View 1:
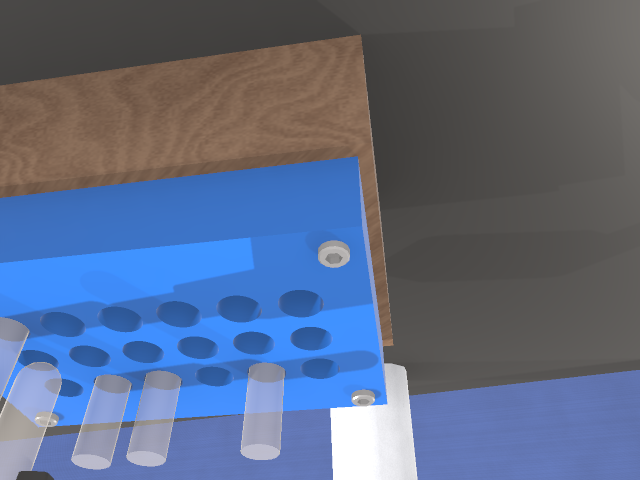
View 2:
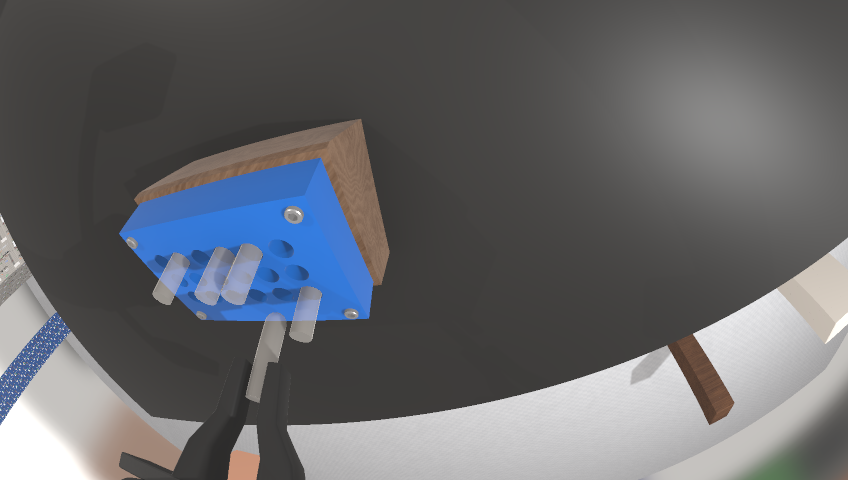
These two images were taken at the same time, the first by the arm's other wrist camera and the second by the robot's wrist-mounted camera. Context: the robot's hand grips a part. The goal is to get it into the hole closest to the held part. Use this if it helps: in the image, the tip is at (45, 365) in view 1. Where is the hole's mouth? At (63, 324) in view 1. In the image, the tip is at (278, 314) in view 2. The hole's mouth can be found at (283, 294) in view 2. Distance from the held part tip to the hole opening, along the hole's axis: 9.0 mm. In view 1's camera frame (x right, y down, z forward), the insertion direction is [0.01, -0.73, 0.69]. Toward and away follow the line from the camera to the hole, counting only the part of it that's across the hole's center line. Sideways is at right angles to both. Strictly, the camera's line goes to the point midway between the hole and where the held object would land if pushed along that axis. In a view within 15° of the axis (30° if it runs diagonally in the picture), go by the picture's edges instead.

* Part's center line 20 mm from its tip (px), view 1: (5, 469)
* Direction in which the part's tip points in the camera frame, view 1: [0.01, -0.73, 0.69]
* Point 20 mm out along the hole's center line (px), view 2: (269, 341)
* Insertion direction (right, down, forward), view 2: [0.01, -0.73, 0.69]
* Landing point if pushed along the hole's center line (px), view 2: (284, 293)
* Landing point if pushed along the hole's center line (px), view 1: (60, 326)
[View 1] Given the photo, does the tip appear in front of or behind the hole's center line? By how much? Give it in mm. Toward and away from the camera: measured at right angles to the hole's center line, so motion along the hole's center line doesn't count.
Behind, 1 mm
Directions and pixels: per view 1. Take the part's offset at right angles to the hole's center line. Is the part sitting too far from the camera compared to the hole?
Yes
